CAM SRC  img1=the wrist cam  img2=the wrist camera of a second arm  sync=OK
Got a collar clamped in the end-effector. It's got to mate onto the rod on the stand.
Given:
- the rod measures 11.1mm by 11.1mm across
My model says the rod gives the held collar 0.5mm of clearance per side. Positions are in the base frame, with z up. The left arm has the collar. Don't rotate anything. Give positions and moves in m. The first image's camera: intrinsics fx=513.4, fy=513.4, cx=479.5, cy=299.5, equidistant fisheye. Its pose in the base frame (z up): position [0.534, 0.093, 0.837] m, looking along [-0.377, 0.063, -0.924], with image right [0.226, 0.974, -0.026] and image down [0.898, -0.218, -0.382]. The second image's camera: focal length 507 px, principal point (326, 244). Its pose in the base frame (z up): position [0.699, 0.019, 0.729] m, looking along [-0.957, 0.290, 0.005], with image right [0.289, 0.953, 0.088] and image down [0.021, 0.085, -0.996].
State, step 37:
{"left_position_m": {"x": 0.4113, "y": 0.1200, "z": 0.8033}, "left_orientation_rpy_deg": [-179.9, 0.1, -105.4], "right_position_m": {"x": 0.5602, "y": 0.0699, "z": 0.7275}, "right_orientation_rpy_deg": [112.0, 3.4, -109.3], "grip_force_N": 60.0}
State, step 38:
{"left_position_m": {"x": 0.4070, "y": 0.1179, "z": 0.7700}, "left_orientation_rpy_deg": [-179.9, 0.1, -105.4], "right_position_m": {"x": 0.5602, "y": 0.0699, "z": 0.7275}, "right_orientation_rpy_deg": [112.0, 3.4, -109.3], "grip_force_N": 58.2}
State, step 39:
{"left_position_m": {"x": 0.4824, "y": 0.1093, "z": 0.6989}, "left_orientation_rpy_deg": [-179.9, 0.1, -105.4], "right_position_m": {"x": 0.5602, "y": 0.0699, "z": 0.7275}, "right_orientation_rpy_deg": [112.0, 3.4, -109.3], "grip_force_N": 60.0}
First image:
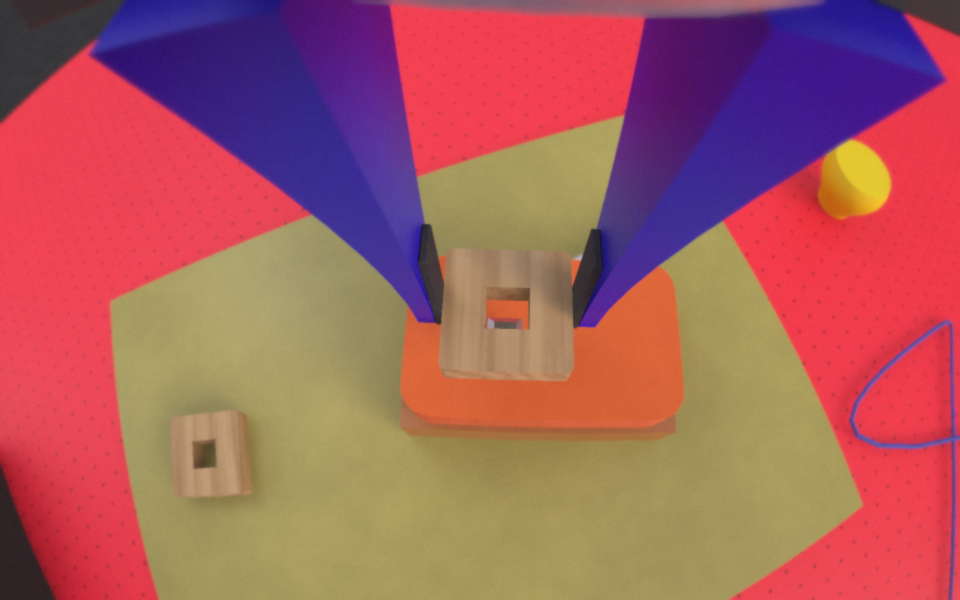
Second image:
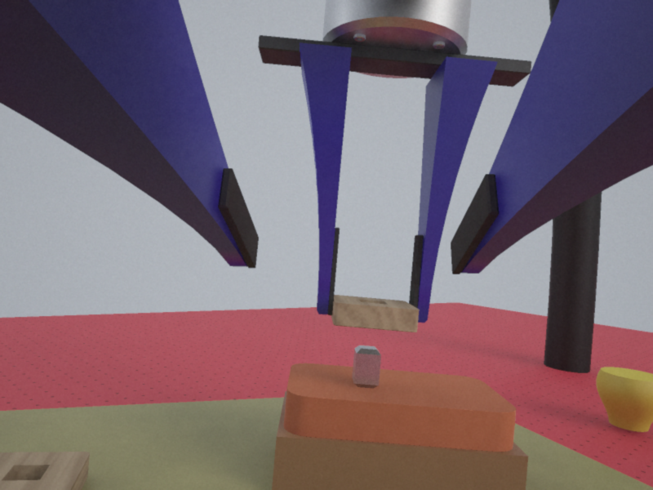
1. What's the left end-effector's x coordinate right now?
0.4824 m
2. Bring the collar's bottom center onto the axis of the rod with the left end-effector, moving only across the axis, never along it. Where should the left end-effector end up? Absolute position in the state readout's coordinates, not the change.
{"x": 0.4823, "y": 0.1090, "z": 0.6989}
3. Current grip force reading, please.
60.0 N
